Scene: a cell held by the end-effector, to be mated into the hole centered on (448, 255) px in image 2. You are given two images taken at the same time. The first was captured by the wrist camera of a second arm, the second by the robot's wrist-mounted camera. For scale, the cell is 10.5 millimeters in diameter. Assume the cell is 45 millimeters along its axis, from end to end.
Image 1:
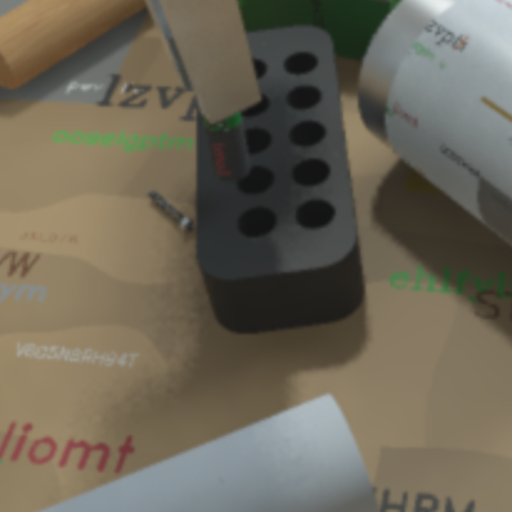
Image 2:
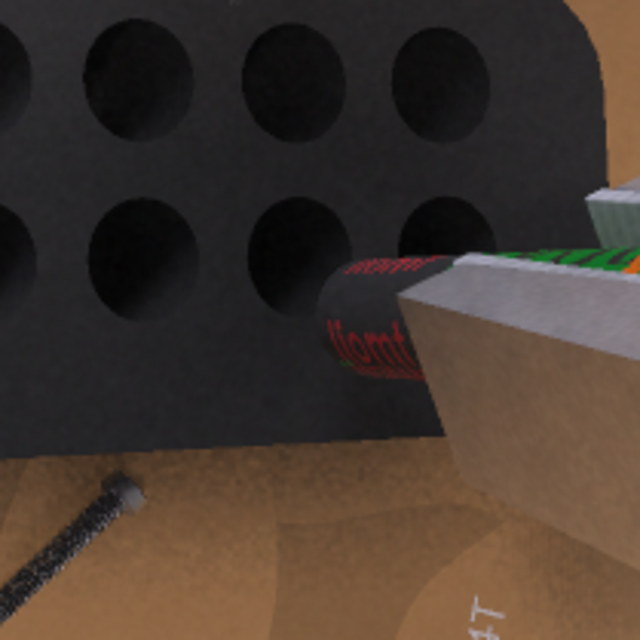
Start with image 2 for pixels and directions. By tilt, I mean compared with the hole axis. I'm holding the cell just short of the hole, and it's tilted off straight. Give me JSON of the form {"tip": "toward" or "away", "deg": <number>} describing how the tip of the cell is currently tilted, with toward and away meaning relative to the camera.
{"tip": "away", "deg": 6}

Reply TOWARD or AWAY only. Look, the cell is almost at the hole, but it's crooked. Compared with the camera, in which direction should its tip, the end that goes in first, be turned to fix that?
TOWARD

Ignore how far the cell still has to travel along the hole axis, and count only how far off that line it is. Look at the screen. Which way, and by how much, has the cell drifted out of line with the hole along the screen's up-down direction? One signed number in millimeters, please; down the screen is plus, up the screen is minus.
+6.1 mm

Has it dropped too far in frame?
Yes

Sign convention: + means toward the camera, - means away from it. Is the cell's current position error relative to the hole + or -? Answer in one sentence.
The error is +.
